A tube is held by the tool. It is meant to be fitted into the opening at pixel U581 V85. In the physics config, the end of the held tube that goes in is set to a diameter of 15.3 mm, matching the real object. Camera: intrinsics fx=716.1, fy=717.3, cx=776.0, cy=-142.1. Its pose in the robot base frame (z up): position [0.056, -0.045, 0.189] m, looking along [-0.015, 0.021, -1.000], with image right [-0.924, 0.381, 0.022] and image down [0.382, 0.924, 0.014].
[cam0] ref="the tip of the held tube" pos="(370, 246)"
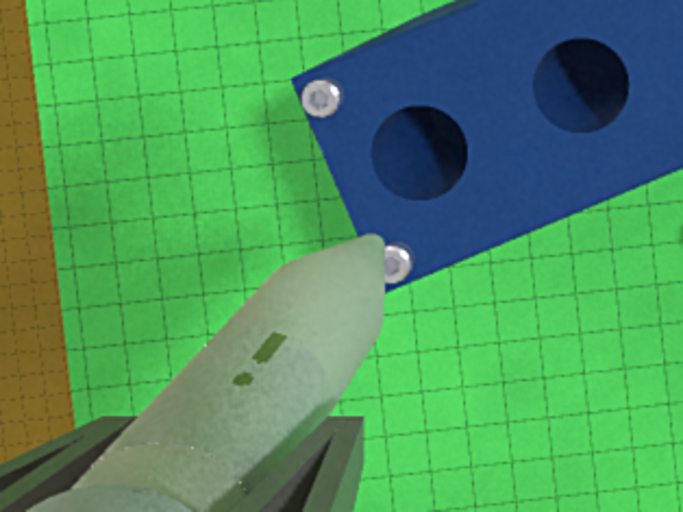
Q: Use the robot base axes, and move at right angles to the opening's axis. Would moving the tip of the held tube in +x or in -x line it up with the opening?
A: -x
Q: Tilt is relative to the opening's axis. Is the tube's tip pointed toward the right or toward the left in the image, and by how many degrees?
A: Toward the left, 5°
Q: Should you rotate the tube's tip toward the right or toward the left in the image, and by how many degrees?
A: Toward the right, 5°
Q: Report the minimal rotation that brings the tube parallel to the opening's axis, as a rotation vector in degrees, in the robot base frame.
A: [4, 3, 0]
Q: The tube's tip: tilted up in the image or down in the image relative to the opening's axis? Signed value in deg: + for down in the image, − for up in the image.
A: -3
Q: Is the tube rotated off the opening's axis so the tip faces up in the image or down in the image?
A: up
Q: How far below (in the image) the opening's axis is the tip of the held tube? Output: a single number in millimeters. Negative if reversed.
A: 12.1
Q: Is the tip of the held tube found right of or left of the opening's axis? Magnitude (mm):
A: left, 21.8 mm
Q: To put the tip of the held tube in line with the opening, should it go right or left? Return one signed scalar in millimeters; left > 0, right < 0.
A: -21.8
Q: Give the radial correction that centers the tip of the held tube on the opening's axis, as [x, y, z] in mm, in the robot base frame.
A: [-24.7, -2.8, 0.0]
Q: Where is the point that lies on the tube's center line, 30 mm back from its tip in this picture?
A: (234, 425)
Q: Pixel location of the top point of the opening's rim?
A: (581, 37)
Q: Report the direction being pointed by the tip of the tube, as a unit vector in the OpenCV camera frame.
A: [-0.10, -0.06, 0.99]
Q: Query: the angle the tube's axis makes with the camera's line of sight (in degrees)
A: 37 degrees
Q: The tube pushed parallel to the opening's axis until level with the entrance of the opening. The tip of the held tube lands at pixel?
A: (465, 150)
